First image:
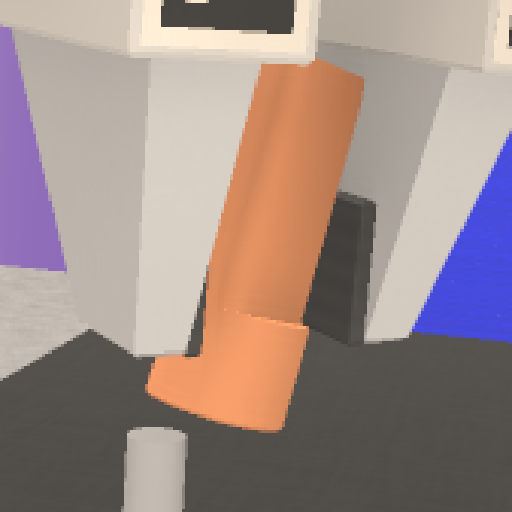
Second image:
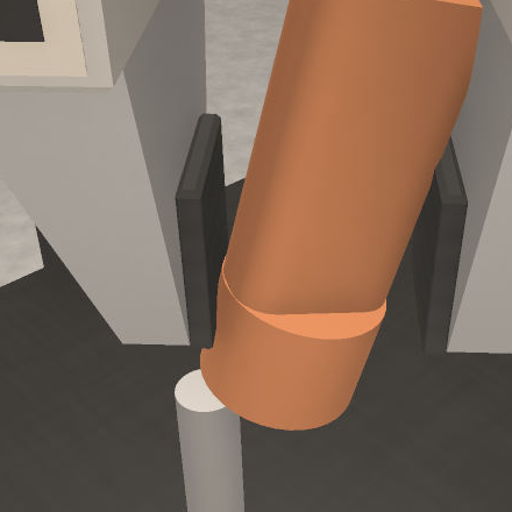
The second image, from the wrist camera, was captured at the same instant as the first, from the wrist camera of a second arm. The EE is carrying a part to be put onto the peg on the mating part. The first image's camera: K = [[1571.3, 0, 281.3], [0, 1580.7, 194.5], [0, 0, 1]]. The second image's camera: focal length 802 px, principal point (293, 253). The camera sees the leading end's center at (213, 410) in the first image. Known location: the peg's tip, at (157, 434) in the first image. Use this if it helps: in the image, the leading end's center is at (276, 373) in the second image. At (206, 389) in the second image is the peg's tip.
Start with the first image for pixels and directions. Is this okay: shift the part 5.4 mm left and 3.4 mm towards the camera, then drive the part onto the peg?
No. Swing the part's rear end 12° left and 7° towards the camera, pivoting on its leading end. Then make that move, and guide it straight on.
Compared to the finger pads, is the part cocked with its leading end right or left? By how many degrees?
left, 14°
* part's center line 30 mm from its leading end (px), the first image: (296, 116)
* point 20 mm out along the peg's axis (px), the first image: (169, 228)
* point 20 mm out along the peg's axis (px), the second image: (191, 194)
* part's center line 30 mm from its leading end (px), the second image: (377, 57)
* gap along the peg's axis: 1.8 mm
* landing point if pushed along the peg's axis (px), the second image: (276, 388)
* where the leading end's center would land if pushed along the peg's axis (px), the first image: (212, 428)
